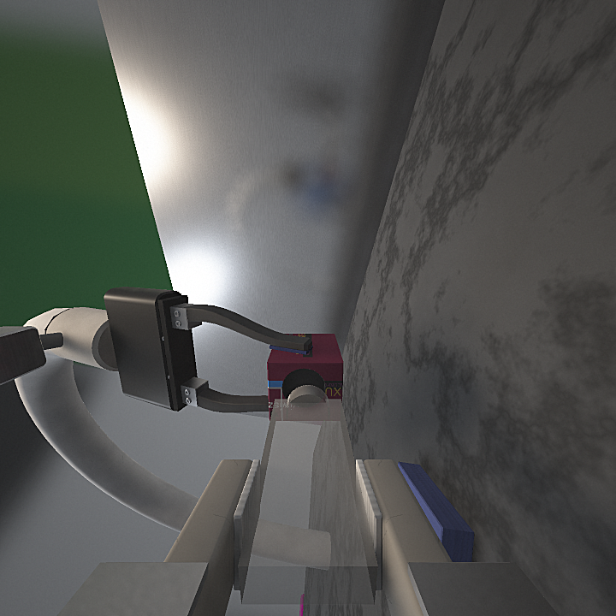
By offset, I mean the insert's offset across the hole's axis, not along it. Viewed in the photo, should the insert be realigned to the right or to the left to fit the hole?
Left
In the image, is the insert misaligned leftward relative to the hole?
No
